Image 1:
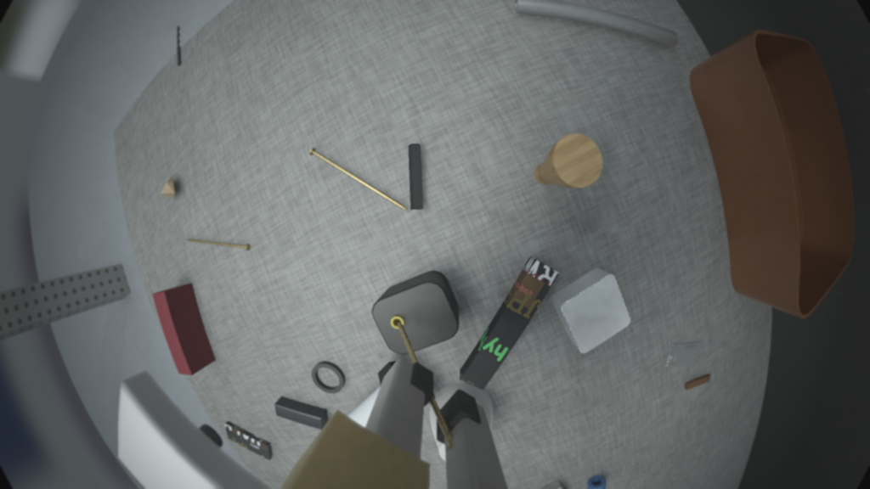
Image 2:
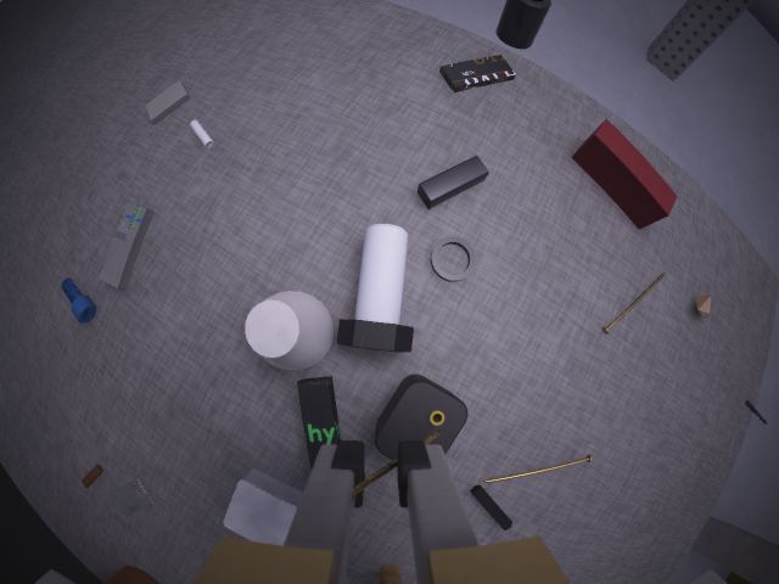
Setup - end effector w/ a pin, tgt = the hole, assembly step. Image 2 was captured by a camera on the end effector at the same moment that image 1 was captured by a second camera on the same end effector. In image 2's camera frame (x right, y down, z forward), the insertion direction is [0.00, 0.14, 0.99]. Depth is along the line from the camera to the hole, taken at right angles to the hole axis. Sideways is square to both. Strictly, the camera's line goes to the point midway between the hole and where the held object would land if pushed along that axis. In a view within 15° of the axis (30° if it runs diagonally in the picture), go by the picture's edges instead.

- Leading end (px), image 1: [398, 321]
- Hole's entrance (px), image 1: [397, 322]
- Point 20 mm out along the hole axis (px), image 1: [389, 337]
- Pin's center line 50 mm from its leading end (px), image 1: [428, 392]
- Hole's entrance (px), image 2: [437, 418]
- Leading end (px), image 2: [439, 431]
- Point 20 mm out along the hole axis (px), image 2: [444, 428]
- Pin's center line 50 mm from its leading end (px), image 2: [391, 465]
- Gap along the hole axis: 7.6 mm
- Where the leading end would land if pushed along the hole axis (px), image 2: [437, 427]
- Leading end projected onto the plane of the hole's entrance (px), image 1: [401, 316]
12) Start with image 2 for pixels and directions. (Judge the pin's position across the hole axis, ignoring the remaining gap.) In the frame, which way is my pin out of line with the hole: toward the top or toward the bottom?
bottom
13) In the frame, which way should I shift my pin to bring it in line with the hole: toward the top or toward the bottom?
top
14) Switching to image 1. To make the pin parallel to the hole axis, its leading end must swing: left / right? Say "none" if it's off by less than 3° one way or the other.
Right
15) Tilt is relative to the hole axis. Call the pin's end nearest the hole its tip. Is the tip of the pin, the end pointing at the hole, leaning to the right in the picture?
No
